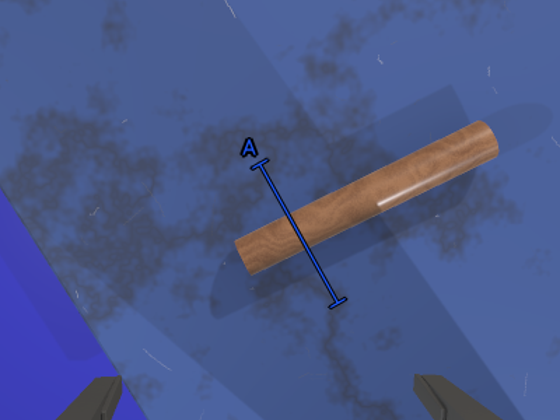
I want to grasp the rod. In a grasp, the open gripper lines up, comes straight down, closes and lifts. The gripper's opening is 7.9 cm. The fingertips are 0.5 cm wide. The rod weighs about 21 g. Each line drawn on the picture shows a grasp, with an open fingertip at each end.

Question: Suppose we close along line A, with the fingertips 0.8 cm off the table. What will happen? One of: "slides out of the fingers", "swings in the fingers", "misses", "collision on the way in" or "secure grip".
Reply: secure grip
